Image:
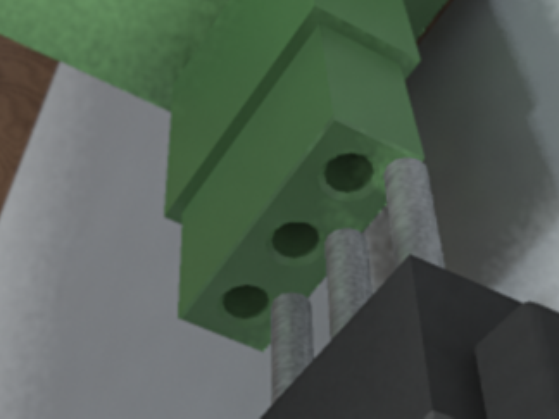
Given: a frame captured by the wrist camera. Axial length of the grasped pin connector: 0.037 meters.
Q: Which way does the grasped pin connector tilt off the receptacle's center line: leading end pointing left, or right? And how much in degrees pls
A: right, 3 degrees
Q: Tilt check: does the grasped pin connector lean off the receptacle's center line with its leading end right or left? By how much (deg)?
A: right, 3 degrees
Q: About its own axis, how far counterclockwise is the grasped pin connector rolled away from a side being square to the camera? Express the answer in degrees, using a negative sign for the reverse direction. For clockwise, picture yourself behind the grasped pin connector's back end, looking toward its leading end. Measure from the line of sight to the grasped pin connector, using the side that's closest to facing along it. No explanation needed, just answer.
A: -36
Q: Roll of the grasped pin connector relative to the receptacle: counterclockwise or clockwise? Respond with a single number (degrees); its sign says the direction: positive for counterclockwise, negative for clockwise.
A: +1
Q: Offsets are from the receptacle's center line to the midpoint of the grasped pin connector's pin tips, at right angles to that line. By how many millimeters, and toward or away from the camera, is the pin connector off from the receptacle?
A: 7.1 mm toward the camera.
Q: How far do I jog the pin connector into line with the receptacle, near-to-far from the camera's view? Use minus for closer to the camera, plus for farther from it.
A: +7.1 mm
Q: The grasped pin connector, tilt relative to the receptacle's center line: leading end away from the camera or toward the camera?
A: toward
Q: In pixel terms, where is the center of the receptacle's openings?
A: (296, 243)
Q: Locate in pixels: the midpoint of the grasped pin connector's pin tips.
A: (346, 243)
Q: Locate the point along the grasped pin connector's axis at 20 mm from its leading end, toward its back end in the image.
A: (357, 392)
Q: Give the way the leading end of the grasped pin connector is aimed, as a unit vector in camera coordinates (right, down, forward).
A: [0.00, -0.55, 0.83]
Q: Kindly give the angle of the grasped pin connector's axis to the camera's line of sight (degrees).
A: 45 degrees
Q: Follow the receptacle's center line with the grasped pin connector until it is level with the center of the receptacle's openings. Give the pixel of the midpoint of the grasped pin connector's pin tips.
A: (338, 193)
